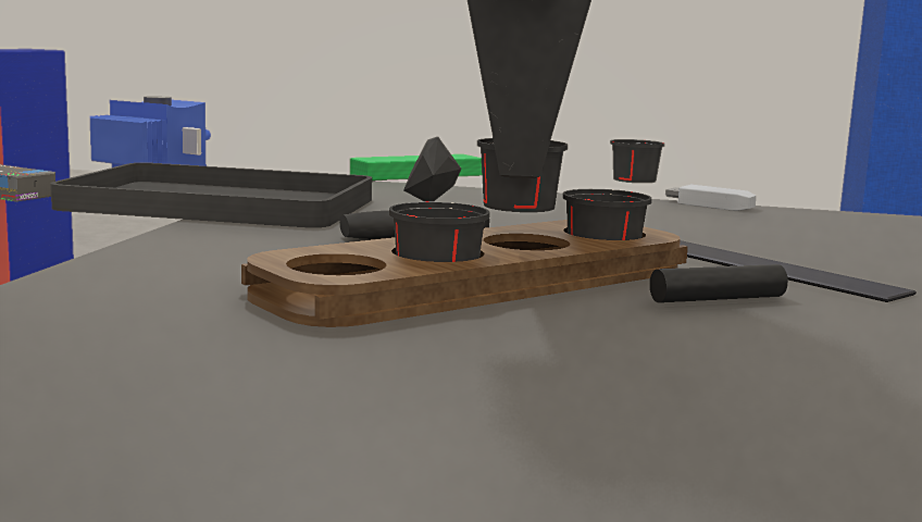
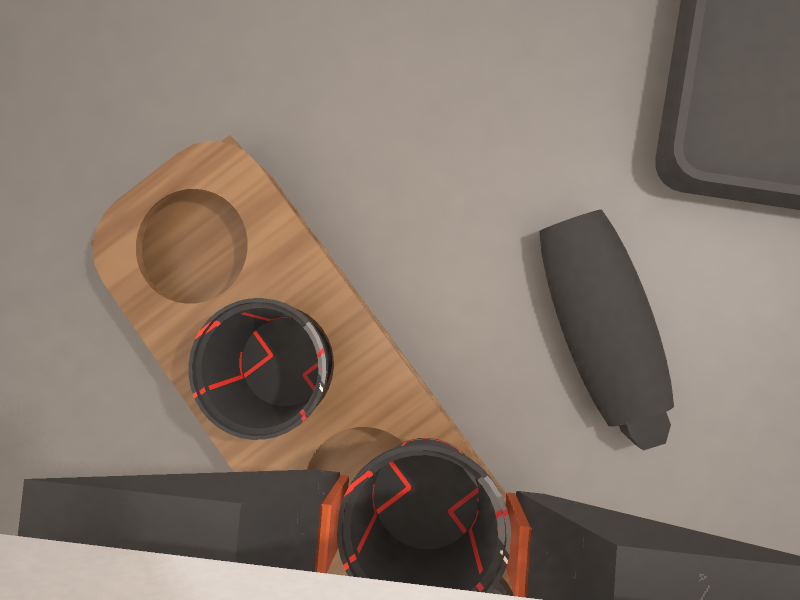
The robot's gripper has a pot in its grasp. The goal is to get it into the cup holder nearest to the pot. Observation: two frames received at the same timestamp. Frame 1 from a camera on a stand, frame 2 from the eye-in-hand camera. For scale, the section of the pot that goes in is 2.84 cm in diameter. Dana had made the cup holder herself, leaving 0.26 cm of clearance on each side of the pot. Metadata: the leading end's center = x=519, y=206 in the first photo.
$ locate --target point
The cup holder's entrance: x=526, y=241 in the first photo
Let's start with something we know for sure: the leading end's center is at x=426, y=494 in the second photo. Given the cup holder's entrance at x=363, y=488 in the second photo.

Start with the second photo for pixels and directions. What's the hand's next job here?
Shift the pot 16 mm left and 7 mm farther from the camera. Then guide it straight in.
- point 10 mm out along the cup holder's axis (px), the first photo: x=527, y=216
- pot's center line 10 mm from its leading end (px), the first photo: x=520, y=181
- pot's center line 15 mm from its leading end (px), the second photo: x=424, y=515
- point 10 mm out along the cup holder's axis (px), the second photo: x=358, y=500
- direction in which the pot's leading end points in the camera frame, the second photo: [0.07, 0.05, 1.00]
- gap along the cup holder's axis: 11 mm
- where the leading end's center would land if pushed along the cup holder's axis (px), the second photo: x=427, y=481
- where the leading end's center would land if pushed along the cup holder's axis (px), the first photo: x=517, y=233
